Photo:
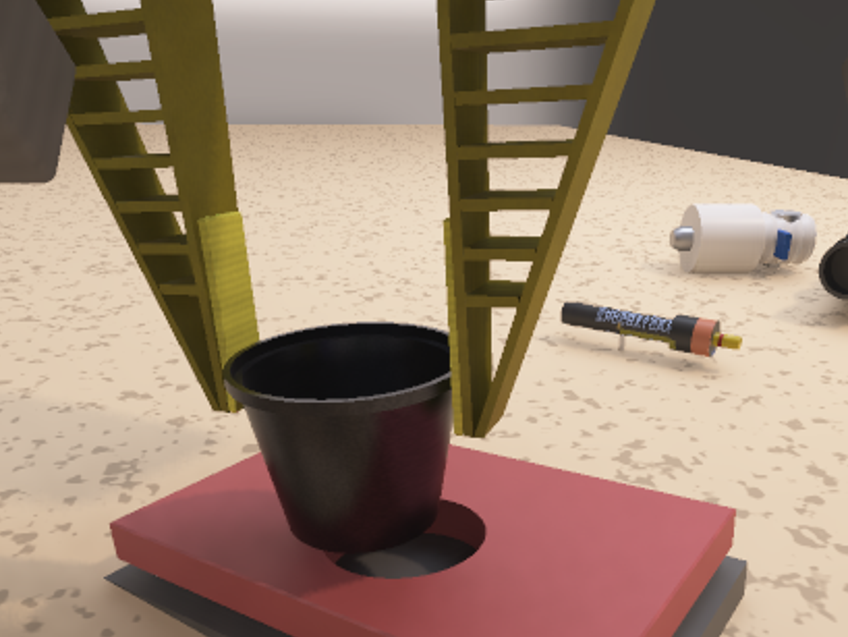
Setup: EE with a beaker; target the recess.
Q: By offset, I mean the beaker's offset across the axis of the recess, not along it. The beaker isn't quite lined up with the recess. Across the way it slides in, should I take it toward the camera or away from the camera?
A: toward
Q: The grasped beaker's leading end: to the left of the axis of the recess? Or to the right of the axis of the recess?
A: Left
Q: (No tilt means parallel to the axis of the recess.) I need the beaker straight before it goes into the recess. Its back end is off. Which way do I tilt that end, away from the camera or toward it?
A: Away from the camera.
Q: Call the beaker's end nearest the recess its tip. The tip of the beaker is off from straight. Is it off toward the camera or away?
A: away
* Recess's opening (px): x=404, y=533
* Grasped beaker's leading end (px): x=364, y=512
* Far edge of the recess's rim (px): x=399, y=497
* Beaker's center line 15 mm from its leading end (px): x=356, y=431
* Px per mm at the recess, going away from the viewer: 2.9
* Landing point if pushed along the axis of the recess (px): x=365, y=528
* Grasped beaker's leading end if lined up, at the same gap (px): x=403, y=517
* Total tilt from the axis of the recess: 2 degrees
